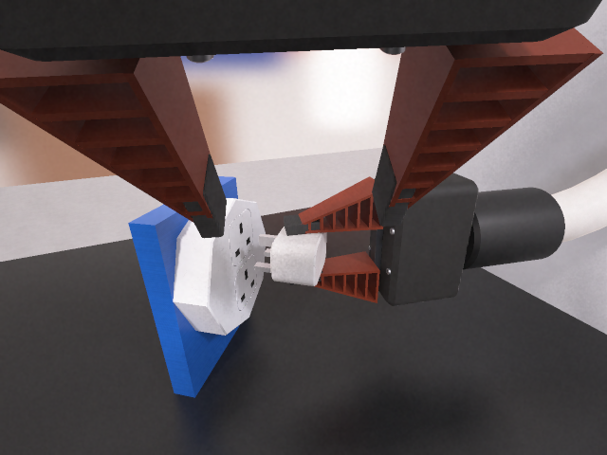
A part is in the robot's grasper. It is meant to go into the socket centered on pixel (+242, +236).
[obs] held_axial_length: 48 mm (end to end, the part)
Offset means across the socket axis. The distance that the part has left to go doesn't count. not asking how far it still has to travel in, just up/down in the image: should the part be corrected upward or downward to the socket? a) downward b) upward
b

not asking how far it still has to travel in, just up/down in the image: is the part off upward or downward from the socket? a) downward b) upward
a

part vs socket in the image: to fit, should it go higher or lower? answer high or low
high

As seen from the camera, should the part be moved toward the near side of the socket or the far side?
far

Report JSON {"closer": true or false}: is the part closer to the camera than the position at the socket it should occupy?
{"closer": true}

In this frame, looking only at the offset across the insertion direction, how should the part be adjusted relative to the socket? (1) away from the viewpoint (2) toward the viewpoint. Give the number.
1
